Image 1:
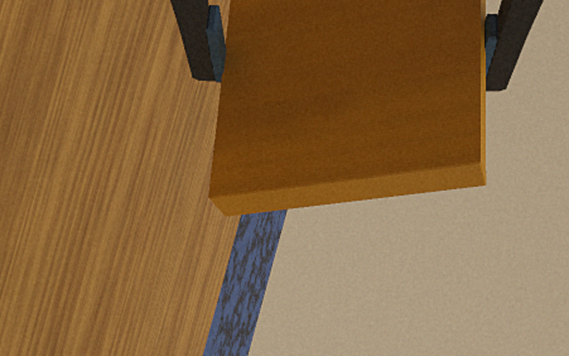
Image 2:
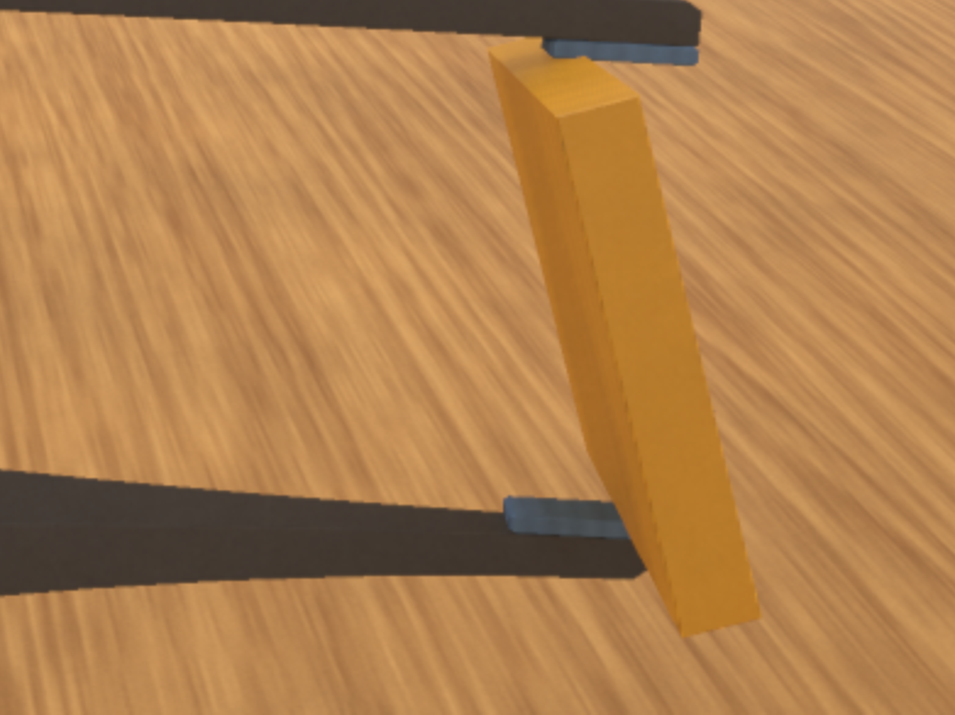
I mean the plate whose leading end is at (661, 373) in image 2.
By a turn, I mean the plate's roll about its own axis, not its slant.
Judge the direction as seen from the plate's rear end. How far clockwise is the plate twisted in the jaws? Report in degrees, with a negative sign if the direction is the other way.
18
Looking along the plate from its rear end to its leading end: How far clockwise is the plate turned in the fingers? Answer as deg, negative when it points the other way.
18
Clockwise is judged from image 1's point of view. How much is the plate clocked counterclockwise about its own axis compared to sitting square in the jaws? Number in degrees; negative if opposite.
18
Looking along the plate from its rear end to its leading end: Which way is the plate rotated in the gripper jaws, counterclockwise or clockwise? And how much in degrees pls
clockwise, 18°
